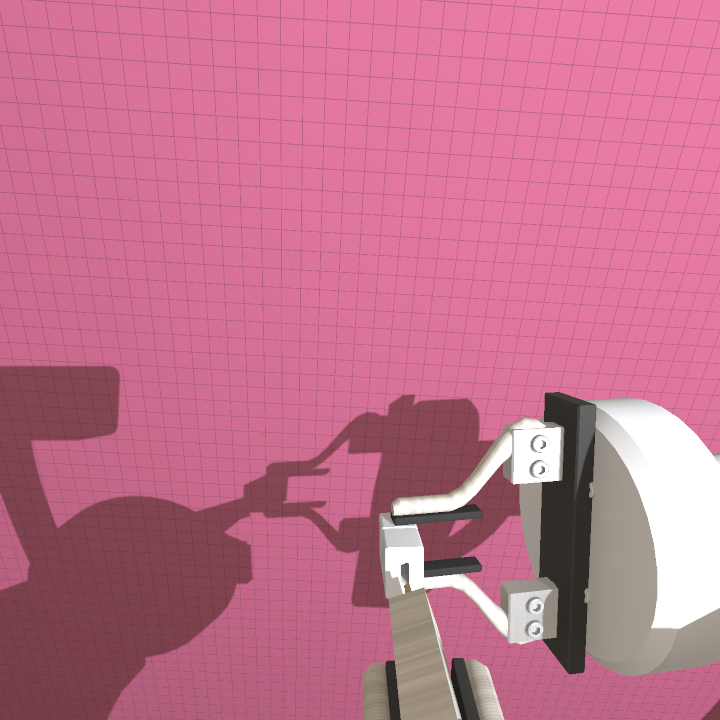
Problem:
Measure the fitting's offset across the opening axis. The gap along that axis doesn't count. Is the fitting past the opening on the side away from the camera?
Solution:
Yes
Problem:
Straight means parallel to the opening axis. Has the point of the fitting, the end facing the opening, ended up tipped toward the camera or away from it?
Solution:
Away from it
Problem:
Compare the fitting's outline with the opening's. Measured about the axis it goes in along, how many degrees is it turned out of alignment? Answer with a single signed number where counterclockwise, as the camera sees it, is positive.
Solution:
+17.5 degrees
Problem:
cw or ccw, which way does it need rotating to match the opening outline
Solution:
cw
